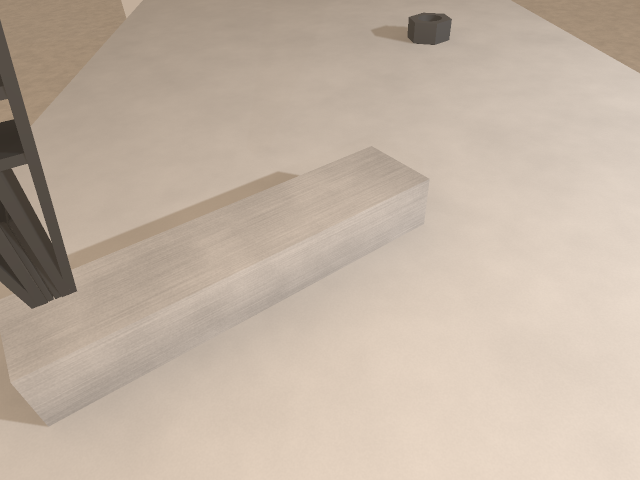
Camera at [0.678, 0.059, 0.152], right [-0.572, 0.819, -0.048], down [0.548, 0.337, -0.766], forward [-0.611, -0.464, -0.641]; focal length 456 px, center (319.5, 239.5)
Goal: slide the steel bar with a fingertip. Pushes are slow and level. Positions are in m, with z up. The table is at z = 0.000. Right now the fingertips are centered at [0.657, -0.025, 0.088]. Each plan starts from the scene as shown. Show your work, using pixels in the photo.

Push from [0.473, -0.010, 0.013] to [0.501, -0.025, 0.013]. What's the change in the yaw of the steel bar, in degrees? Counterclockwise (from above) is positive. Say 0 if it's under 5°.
Center of mass: [244, 256]
Path: [444, 186] to [394, 204]
Looking along the push, its line passes 0.001 m right of the center of mass.
That leaves almost no lever to turn it.
Answer: 0

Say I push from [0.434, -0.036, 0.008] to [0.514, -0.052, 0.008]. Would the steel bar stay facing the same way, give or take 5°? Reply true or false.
Center of mass: [244, 256]
Path: [428, 151] to [337, 208]
The line of the push goes through the center of mass.
That leaves almost no lever to turn it.
Answer: true

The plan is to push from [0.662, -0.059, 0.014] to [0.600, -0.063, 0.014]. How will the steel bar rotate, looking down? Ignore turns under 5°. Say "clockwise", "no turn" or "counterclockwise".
Center of mass: [244, 256]
Path: [77, 409] to [204, 291]
Looking along the push, its line passes 0.001 m left of the center of mass.
The fingertip meets that side 67° from head-on, so it slides along it, and the force ends up left of the center of mass.
That turns it clockwise.
Answer: clockwise

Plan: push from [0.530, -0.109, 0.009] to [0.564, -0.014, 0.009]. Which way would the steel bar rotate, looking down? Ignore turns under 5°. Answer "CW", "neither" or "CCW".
Center of mass: [244, 256]
Path: [237, 190] to [347, 292]
Looking along the push, its line passes 0.026 m left of the center of mass.
Pushing on the left turns it clockwise.
Answer: CW

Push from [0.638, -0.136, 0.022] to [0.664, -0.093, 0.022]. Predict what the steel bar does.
Center of mass: [244, 256]
Path: [18, 267] to [9, 354]
Looking along the push, its line passes 0.092 m right of the center of mass.
Pushing on the right turns it counterclockwise.
Answer: It slides, and turns counterclockwise by about 15° (seen from above).
